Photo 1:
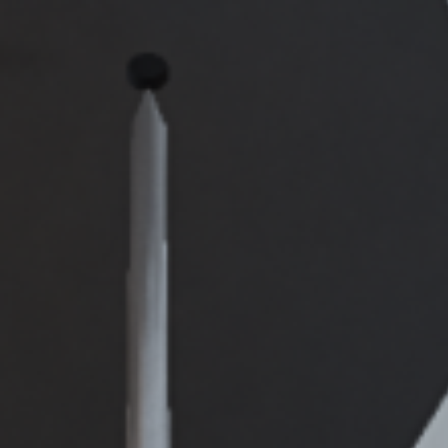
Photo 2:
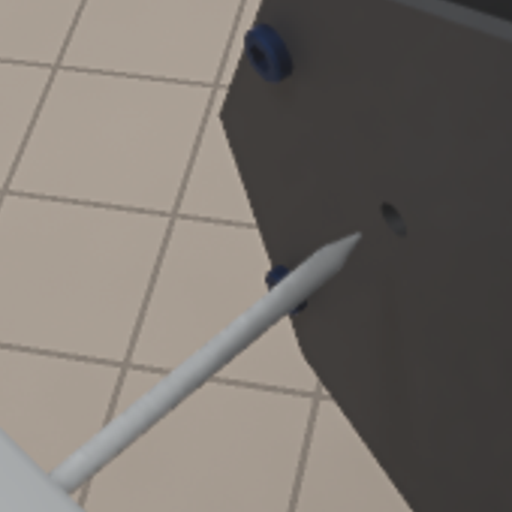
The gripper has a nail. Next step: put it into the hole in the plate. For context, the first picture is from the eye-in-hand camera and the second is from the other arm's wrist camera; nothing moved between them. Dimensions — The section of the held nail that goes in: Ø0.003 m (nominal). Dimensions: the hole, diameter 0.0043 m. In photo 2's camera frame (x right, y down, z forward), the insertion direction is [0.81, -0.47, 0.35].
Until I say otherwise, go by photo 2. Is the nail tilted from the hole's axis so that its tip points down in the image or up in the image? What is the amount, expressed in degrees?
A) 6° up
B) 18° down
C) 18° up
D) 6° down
A
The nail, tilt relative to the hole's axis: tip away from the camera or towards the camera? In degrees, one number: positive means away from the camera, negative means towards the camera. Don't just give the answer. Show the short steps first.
If it were straight, the nail would be seen about 67° from end-on
It's seen about 64° from end-on
Its rear end leans 67 - 64 = 3° towards the camera, so its tip points away from the camera
Answer: +3
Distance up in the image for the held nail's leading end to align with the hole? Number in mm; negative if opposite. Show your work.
Tip at (360, 234), hole at (393, 219)
Gap along the axis ≈ 4.0 mm
Pushed straight in, it lands at (389, 215)
Its miss has a component of 5.7 px up in the image
Scale that way ≈ 9.4 px/mm
Offset = 5.7 / 9.4 = 0.6 mm
Answer: -0.6
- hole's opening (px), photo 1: (147, 72)
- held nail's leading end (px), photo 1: (148, 91)
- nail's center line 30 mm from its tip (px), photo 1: (147, 387)
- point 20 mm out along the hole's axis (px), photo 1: (152, 221)
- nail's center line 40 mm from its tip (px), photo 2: (70, 475)
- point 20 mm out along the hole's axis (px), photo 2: (243, 316)
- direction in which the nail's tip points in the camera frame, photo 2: [0.73, -0.55, 0.41]
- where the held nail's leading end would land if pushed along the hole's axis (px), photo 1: (147, 65)
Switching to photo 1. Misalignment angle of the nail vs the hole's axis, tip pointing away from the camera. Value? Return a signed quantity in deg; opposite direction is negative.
-7
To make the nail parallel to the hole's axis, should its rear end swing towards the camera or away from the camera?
towards
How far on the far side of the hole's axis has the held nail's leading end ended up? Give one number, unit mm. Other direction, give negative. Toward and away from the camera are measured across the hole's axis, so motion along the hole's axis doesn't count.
-0.8
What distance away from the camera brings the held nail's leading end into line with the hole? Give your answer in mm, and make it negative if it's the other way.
+0.8
